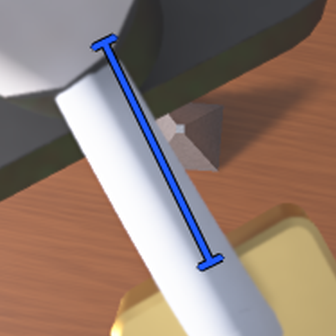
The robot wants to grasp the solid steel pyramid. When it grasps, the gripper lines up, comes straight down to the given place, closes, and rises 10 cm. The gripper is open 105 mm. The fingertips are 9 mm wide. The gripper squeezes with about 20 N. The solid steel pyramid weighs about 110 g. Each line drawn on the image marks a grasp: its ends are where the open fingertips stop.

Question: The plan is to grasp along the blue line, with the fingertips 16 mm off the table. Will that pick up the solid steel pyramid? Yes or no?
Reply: No
